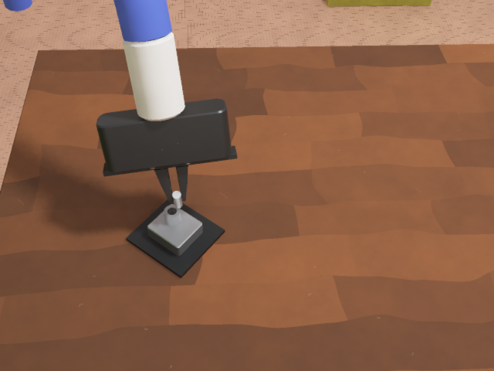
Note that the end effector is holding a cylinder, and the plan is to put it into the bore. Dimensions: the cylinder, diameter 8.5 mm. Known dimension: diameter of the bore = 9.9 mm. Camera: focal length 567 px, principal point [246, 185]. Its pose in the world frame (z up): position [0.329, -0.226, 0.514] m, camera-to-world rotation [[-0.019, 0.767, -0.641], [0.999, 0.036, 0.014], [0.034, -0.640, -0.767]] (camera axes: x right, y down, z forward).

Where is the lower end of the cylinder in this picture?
[178, 204]
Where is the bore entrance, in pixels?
[172, 211]
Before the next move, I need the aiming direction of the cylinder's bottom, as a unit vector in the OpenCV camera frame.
[-0.06, 0.35, 0.94]
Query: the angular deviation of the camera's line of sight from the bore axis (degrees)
38
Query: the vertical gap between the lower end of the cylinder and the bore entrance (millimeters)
5
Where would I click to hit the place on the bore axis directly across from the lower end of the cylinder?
[171, 208]
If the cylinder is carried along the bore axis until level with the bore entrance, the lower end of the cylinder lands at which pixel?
[178, 207]
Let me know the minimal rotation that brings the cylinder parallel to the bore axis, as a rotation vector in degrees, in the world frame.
[2, -19, 0]
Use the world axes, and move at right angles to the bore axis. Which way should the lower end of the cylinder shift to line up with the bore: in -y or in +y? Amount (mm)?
6 mm -y
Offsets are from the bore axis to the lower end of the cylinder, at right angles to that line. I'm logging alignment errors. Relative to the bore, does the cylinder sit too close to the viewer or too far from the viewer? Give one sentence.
It sits too far from the viewer.
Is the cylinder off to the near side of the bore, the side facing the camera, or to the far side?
far
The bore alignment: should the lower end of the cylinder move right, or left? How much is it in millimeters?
7 mm left
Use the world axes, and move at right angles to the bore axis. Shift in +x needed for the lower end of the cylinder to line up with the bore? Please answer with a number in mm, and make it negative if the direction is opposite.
5
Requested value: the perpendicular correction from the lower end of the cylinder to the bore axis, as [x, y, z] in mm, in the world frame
[5.3, -6.4, 0.0]
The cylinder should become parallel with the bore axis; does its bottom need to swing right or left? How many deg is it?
2 degrees left
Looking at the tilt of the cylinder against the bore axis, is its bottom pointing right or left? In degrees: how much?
2 degrees right
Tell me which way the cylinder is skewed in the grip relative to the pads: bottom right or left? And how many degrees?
3 degrees left
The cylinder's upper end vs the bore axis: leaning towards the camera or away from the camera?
towards
